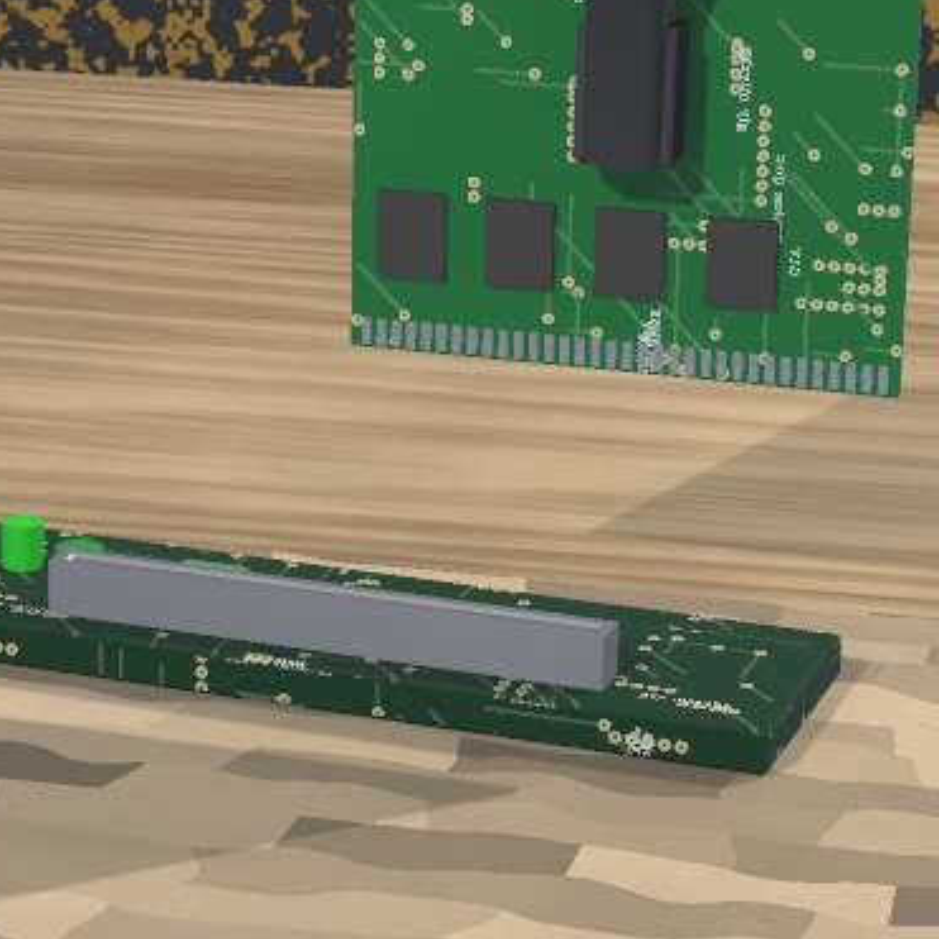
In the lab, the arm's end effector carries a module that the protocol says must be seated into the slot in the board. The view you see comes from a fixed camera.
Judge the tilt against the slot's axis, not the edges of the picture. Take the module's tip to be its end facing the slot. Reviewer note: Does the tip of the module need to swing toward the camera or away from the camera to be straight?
The tip needs to swing 2° toward the camera.
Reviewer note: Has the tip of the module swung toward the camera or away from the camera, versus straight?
The tip has swung 2° away from the camera.
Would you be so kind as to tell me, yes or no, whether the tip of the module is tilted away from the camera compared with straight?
Yes
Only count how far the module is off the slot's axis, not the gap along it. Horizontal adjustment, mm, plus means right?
-36 mm
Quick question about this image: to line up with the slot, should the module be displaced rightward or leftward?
It should be displaced leftward.
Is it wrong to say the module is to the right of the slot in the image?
No
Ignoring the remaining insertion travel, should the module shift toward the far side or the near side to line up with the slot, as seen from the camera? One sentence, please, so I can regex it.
It should shift toward the near side.
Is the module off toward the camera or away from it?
away
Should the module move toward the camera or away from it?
toward
